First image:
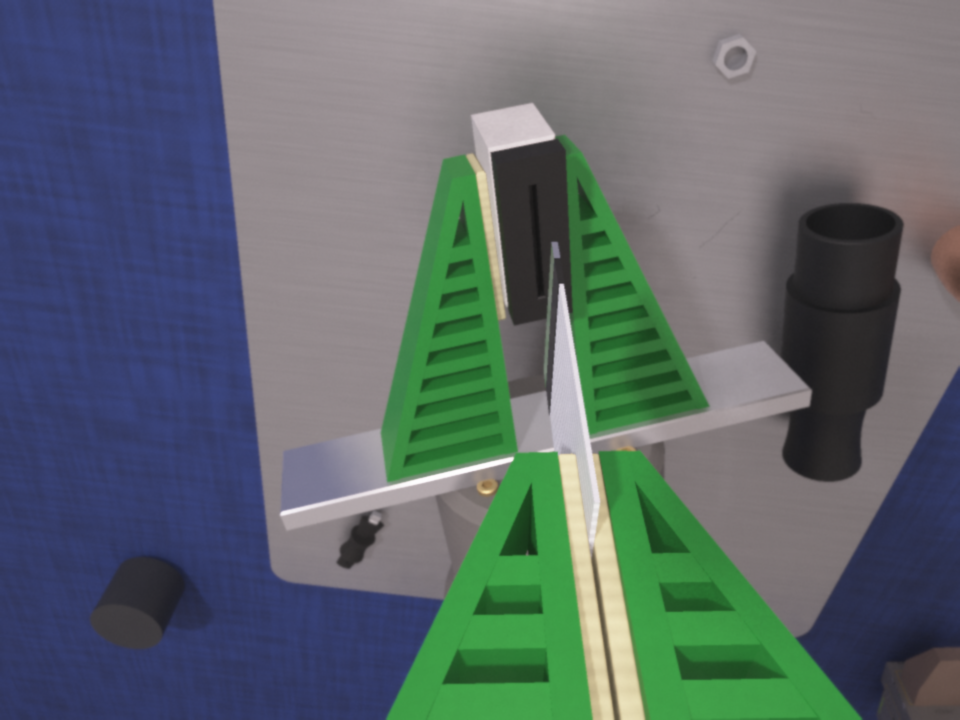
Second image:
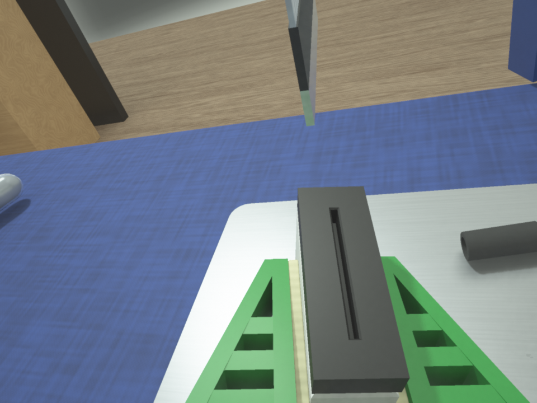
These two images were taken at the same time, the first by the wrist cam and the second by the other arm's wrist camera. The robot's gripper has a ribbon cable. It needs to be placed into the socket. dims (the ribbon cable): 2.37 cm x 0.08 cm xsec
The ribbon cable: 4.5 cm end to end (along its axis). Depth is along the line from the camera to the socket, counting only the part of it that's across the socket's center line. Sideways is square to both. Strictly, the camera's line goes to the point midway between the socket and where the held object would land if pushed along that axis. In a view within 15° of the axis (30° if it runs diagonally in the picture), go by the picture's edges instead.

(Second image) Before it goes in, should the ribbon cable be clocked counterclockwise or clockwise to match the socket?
counterclockwise

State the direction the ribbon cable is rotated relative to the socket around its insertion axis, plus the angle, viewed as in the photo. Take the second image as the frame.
clockwise, 6°

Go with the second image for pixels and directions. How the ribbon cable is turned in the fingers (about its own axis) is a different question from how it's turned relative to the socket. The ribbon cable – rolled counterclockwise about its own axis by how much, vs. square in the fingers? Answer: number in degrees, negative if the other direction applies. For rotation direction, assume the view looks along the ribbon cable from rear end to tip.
0

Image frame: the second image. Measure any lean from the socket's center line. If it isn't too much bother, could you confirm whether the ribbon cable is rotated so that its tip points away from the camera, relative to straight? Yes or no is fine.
Yes

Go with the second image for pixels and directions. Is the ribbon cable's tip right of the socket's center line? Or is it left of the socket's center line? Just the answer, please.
left

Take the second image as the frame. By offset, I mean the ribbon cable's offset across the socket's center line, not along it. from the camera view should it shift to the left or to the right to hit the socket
to the right

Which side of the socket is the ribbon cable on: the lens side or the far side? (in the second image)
the far side
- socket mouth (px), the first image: (537,244)
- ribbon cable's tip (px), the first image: (550,310)
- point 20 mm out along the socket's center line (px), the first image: (569,305)
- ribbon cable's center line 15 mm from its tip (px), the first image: (559,379)
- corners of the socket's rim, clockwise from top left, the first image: (530,186), (536,185), (544,296), (538,297)
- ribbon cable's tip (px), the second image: (313,64)
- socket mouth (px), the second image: (343,264)
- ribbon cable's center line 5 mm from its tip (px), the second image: (306,22)
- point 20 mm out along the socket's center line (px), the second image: (360,169)
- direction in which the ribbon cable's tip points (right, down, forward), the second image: [0.22, 0.67, 0.71]
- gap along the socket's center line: 29.9 mm
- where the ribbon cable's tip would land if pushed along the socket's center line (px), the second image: (303,228)
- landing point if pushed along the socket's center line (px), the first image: (504,215)
